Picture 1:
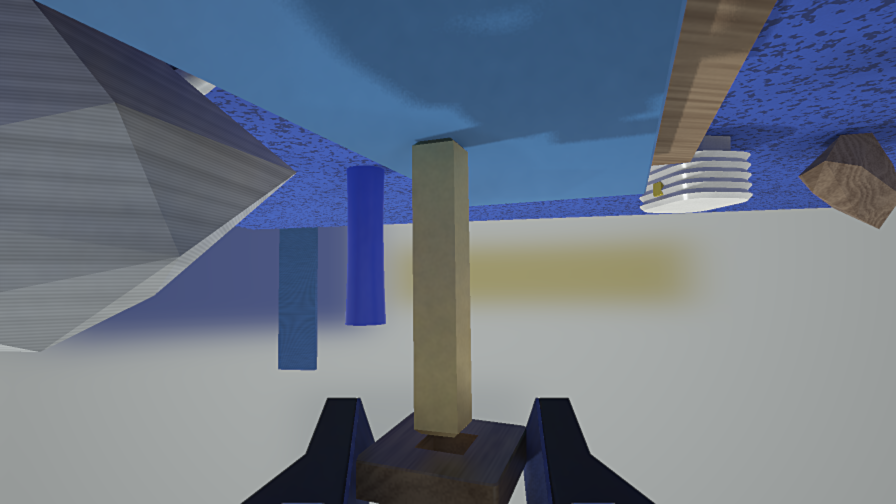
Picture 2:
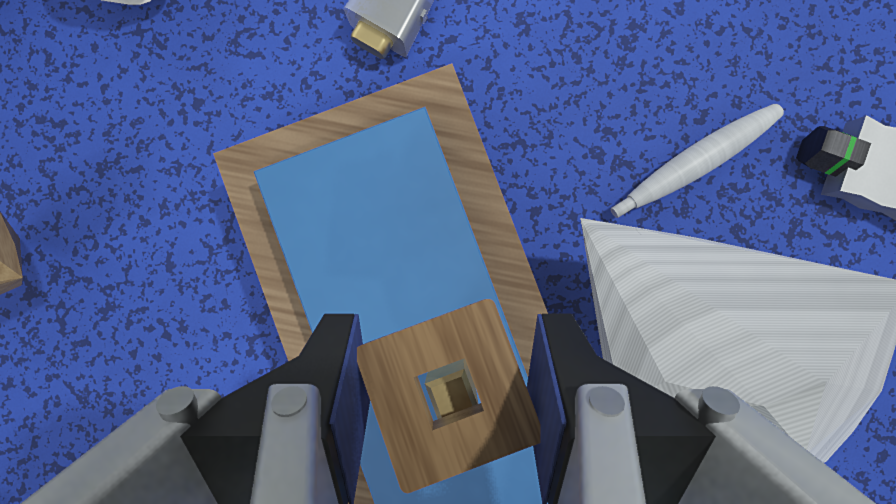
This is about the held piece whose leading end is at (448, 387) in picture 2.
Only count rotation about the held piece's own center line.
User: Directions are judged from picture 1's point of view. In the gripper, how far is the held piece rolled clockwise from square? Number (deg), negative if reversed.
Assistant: +20
